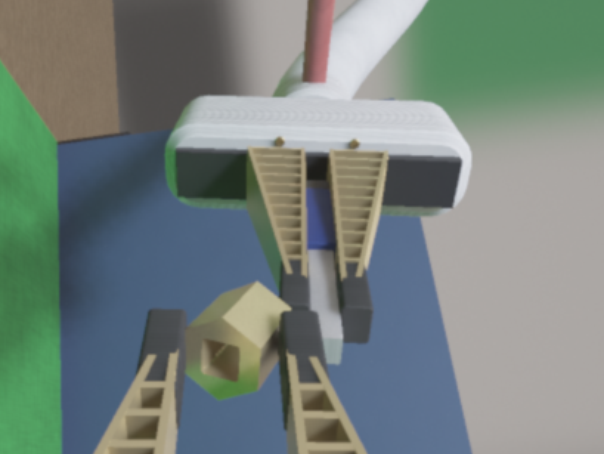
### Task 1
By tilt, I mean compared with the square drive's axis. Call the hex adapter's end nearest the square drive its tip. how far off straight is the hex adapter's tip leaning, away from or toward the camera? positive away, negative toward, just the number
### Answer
+10°
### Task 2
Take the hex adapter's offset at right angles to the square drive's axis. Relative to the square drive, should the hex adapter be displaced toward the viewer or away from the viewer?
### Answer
Away from the viewer
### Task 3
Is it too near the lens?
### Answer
Yes
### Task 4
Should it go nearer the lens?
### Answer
No
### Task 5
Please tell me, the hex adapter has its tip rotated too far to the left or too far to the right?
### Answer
Too far to the right.
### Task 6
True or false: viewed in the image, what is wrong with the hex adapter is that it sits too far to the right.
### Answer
False
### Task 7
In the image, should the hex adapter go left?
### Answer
No
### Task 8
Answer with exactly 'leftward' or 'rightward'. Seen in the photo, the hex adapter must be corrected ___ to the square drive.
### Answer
rightward
